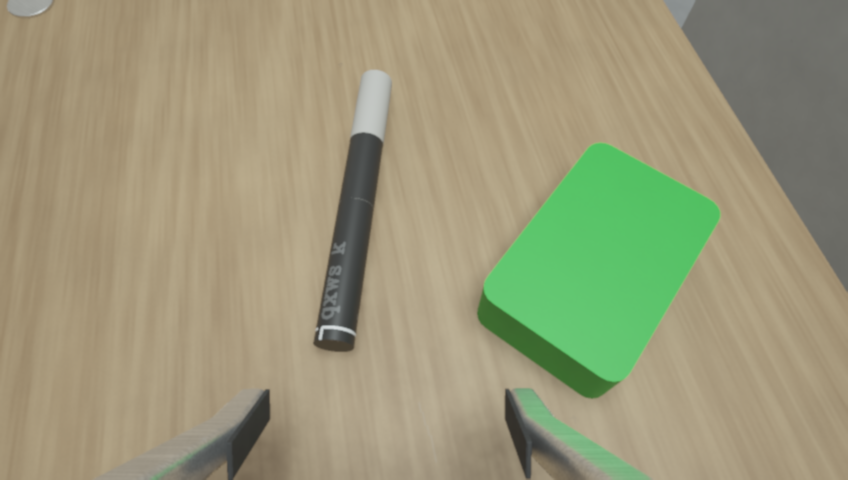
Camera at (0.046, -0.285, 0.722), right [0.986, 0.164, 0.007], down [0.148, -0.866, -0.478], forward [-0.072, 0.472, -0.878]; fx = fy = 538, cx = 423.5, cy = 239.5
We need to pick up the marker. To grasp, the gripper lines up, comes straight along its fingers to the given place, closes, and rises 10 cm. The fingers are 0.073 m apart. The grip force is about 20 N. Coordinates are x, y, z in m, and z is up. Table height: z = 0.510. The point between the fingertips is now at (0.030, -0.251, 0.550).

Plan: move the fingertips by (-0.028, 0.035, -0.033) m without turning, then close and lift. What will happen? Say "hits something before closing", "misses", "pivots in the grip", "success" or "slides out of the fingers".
success
